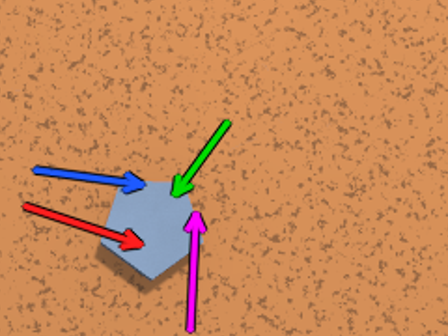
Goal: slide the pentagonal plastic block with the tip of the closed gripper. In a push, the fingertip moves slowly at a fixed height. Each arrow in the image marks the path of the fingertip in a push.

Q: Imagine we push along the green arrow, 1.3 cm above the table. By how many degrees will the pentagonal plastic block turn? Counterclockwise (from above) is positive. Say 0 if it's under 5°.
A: 0

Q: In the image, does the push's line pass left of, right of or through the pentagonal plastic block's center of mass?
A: Through it

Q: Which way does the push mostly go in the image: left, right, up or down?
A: down
